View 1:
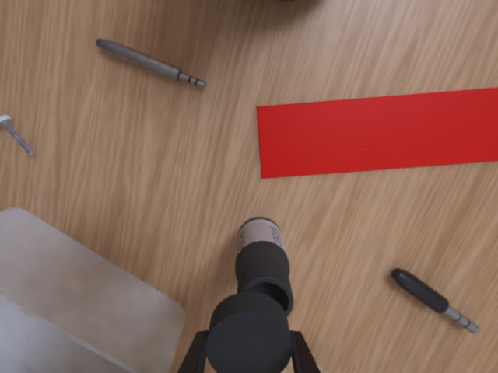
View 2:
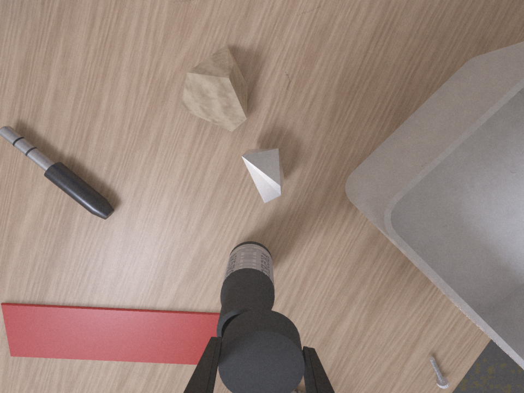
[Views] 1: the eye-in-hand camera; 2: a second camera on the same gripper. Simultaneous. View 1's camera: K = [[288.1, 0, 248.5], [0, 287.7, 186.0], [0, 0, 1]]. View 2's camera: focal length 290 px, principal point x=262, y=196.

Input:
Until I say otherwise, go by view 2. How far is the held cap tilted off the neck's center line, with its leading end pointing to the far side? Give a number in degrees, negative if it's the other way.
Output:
0

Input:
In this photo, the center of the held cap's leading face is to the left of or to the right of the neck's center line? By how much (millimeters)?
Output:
right, 6.5 mm

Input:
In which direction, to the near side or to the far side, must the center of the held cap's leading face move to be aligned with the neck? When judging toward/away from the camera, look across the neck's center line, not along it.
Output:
far side

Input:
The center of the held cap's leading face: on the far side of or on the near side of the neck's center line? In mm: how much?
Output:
near side, 2.9 mm
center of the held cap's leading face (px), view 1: x=249, y=325
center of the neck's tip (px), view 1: x=265, y=303
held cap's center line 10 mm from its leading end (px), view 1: x=249, y=347
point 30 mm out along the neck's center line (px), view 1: x=271, y=370
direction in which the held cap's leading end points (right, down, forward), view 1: [0.00, -0.24, 0.97]
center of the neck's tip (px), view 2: x=244, y=333
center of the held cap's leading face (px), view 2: x=261, y=342
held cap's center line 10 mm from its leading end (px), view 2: x=261, y=364
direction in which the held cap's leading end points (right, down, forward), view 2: [0.00, -0.24, 0.97]
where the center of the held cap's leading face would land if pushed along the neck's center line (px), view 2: x=261, y=327
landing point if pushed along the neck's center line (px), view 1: x=249, y=310

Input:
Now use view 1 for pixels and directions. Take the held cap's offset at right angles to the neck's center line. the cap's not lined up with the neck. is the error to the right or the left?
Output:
to the left

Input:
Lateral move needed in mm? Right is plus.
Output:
6.4 mm
